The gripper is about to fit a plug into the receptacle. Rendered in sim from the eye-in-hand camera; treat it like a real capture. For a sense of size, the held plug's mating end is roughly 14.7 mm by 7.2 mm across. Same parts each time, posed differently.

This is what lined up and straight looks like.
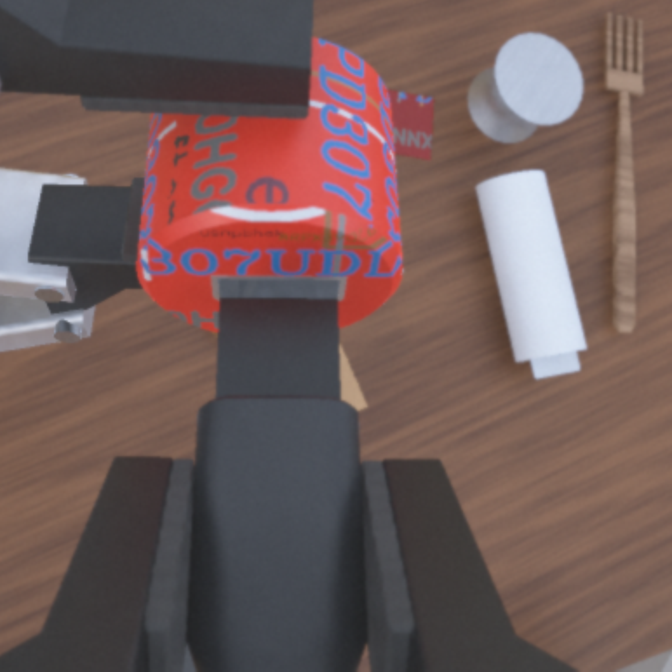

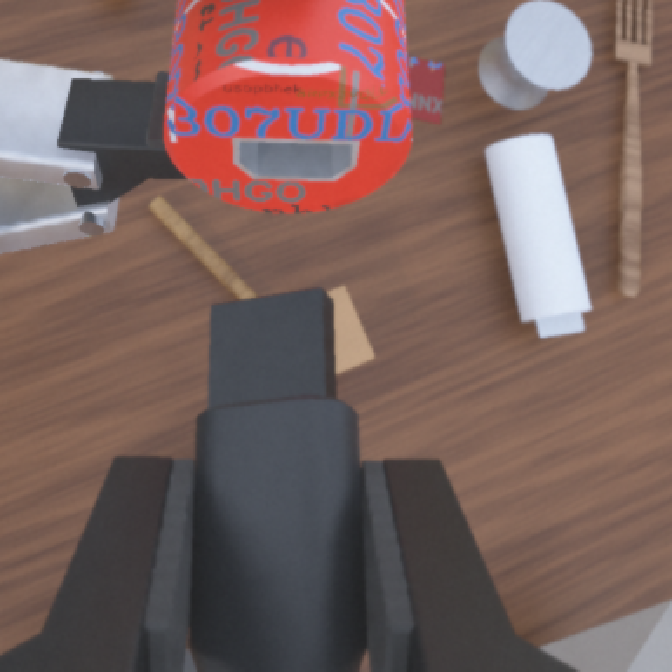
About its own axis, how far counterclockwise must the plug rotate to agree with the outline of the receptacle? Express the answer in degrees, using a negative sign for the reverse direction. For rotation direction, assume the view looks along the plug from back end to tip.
-22.1

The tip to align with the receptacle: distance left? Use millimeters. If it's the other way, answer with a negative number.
-2.1

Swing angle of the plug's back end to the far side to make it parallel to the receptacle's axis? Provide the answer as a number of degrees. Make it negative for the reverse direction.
-5.1

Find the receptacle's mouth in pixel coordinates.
[295, 160]

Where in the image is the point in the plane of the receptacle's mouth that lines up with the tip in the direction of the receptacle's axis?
[280, 160]

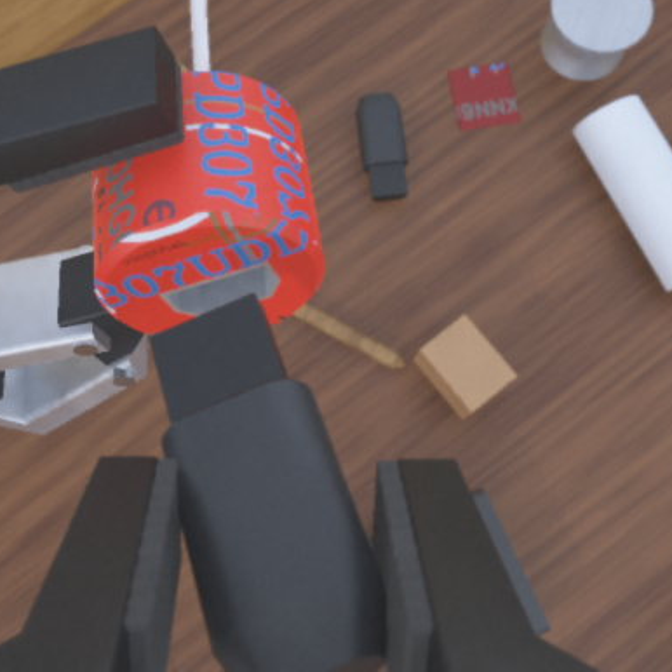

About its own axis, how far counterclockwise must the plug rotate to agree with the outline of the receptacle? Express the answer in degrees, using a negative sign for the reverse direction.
4.0

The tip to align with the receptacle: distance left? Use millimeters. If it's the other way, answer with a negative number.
-2.5

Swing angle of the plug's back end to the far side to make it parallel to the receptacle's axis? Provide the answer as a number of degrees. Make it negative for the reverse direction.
4.3

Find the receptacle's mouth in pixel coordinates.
[224, 292]

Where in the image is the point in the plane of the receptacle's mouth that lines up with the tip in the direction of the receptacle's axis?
[202, 251]

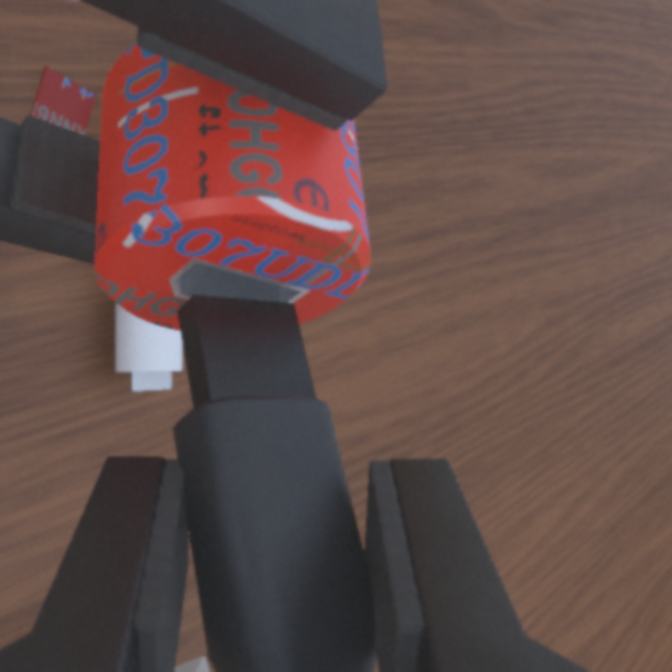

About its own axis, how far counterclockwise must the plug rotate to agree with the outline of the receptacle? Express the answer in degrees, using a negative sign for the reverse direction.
-3.0

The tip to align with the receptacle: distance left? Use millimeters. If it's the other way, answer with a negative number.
-0.4

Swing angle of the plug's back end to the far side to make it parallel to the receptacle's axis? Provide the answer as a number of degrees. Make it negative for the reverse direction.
-1.6

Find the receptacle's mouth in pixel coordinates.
[233, 290]

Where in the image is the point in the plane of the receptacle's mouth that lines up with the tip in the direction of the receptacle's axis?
[230, 300]

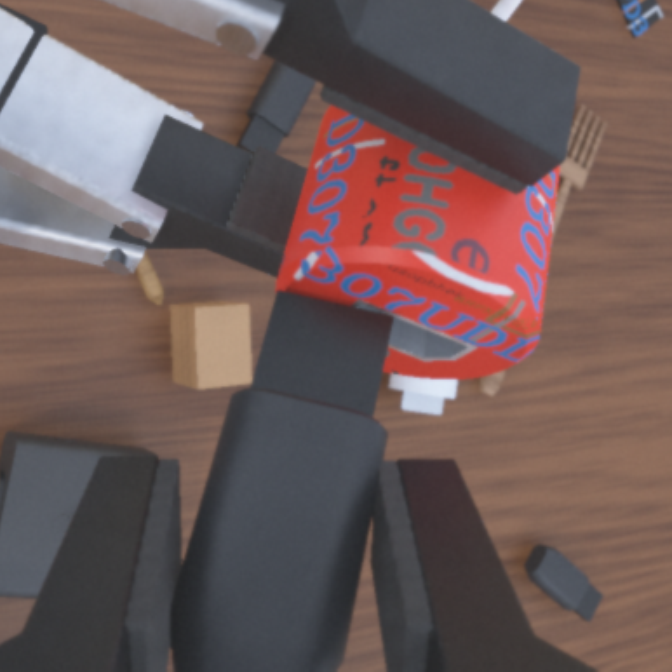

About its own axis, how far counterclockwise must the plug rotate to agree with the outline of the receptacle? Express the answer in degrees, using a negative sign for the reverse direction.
-20.2

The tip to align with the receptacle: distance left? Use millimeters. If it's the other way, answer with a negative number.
-9.0

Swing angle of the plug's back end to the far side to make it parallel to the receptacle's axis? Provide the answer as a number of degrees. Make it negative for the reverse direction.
0.0

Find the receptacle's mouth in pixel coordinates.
[402, 334]

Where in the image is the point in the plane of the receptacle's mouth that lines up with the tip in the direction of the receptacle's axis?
[335, 308]

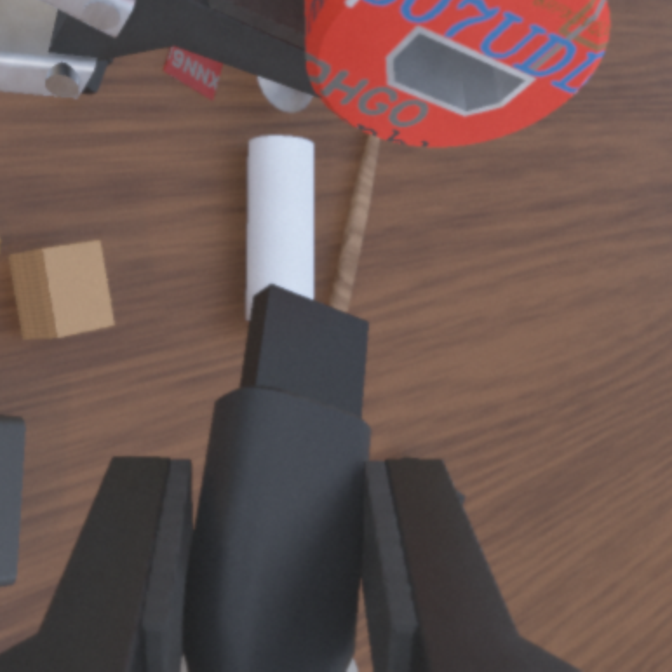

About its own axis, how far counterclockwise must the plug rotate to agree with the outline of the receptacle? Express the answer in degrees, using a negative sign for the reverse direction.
1.4

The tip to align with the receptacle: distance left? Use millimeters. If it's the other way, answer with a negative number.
-19.1

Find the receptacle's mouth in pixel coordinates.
[452, 77]

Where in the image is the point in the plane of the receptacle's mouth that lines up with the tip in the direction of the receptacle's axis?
[304, 194]

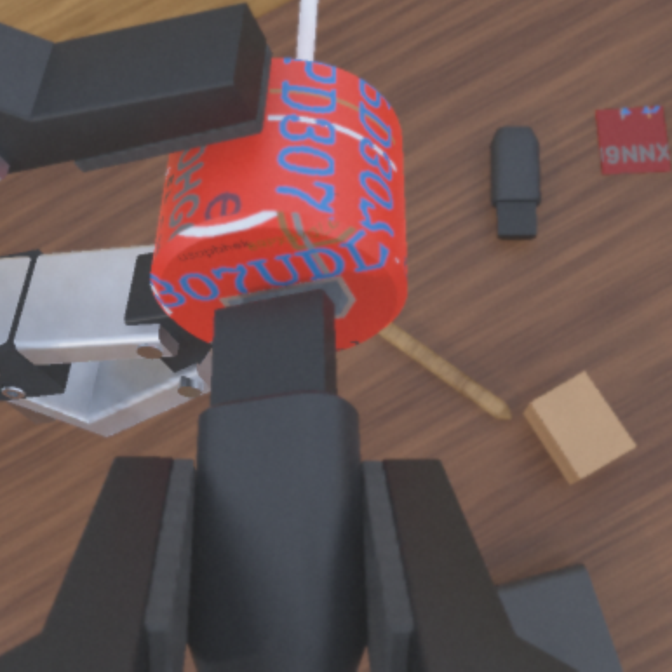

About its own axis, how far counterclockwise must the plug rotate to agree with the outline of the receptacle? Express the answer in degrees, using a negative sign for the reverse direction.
-0.3

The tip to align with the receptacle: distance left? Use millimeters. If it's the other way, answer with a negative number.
-1.7

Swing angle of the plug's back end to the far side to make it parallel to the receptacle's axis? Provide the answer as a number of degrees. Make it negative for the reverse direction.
-5.1

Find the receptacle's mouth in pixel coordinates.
[291, 306]

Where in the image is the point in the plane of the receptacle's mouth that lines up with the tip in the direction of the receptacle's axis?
[279, 292]

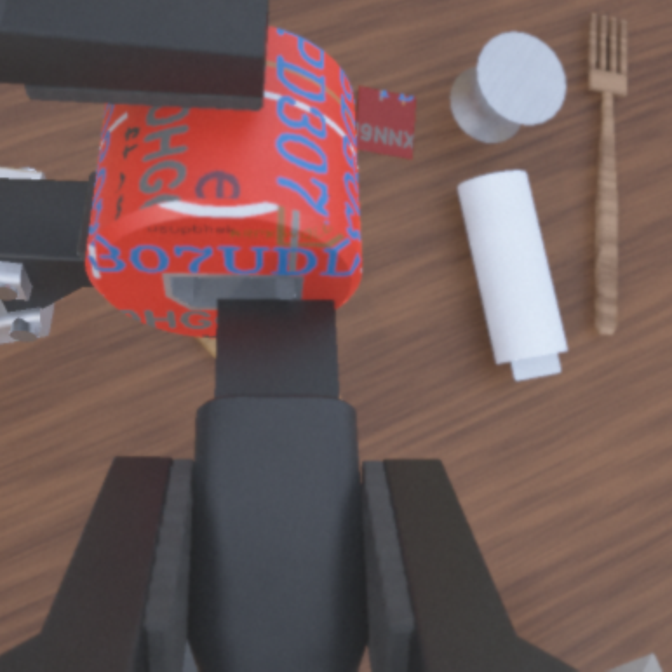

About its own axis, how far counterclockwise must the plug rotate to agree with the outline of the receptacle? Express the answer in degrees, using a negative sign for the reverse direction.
1.1

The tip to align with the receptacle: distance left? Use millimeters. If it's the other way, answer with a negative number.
5.2

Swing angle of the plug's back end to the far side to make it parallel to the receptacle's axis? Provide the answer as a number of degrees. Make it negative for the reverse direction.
1.4

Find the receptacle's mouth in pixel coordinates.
[233, 292]

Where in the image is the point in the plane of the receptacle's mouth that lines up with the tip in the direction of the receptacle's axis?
[275, 309]
